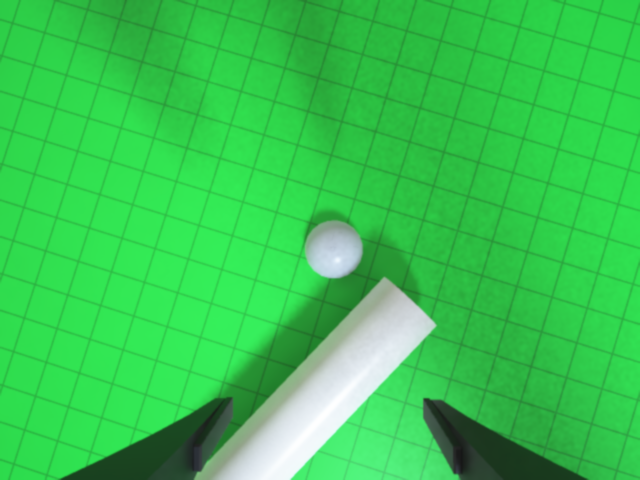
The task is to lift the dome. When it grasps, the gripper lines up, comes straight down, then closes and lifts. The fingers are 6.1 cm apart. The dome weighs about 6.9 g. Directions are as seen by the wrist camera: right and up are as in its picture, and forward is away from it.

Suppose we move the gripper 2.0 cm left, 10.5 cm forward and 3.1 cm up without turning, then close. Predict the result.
The fingers miss it, and close on air.
